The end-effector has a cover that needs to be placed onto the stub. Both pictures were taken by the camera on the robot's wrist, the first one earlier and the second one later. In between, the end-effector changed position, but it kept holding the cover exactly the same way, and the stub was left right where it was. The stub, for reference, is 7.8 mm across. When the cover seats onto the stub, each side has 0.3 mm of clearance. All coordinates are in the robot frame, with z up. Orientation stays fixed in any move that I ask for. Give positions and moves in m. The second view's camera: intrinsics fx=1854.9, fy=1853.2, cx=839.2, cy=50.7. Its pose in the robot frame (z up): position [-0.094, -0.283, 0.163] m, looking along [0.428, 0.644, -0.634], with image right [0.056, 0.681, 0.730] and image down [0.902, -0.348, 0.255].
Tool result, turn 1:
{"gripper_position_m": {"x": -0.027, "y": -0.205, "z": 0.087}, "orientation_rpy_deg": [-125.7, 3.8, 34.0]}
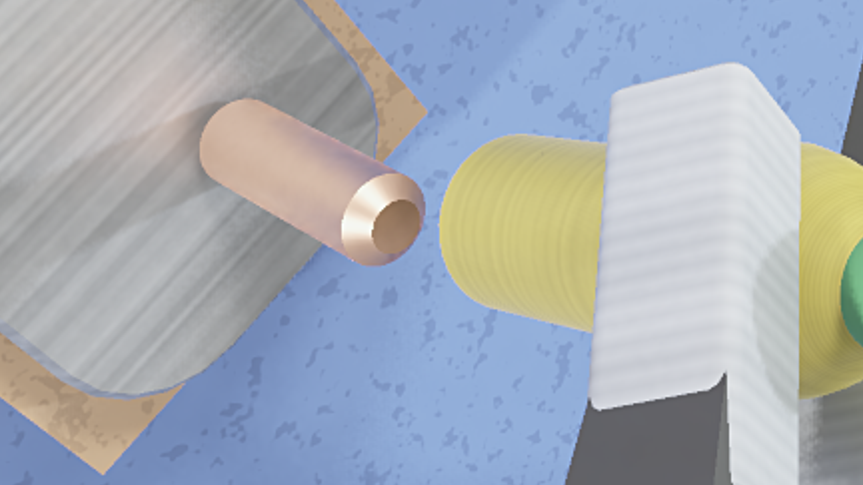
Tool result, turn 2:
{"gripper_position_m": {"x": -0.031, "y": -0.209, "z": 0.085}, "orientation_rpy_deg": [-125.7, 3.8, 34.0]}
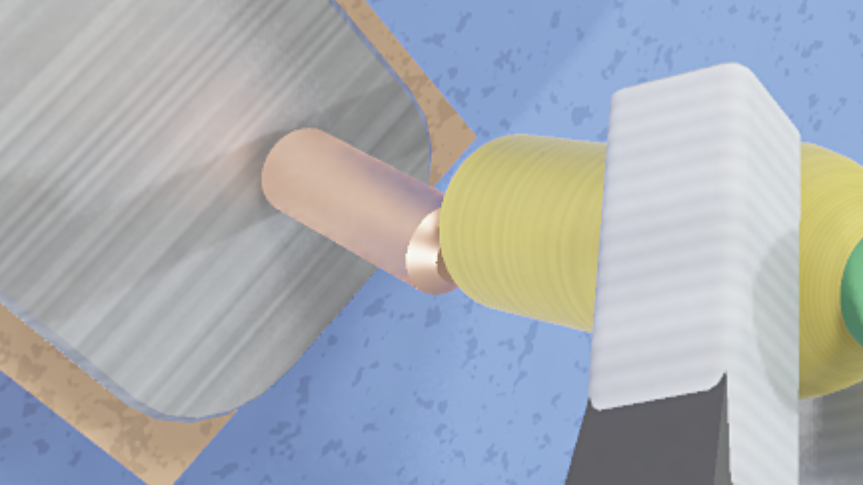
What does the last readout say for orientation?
[-125.7, 3.8, 34.0]
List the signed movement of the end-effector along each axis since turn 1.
{"x": -0.004, "y": -0.004, "z": -0.002}
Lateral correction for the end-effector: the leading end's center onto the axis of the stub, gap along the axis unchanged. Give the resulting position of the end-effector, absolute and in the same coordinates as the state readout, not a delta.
{"x": -0.028, "y": -0.212, "z": 0.085}
